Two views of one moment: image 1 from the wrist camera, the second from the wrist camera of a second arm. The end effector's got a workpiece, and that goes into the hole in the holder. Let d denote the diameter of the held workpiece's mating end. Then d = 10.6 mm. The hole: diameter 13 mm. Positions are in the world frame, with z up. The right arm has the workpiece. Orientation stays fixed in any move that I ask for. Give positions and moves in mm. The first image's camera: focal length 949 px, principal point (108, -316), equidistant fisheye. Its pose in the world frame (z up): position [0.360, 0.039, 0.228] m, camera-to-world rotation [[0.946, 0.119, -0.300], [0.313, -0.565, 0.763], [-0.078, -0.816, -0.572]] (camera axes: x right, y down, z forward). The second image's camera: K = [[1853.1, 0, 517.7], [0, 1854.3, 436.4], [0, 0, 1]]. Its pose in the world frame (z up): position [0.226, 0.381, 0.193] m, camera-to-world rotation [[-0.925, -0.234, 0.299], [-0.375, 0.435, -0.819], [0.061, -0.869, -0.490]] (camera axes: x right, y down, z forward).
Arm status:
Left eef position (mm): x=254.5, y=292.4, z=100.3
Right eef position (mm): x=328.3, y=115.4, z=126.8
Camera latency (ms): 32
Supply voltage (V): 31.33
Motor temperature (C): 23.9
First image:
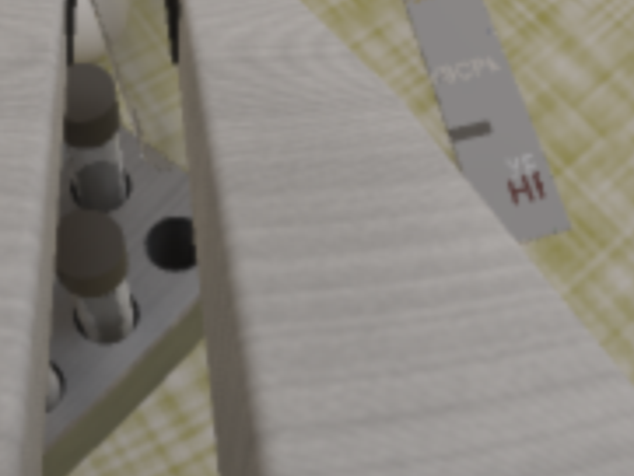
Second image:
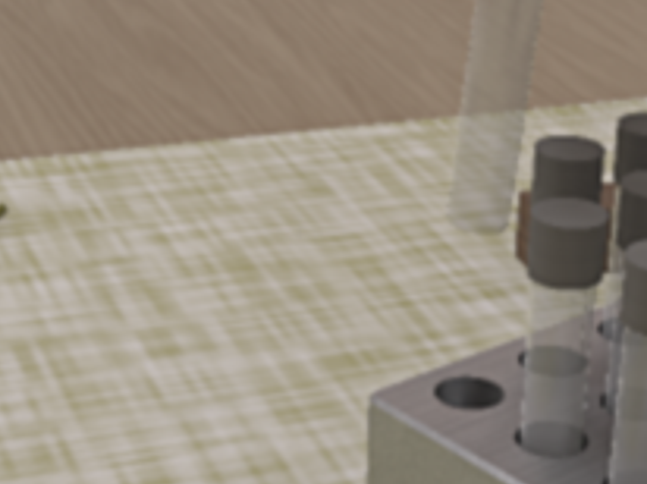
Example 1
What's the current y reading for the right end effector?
115.4

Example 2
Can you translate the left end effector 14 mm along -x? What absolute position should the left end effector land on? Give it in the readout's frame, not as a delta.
x=240.5, y=292.4, z=100.3
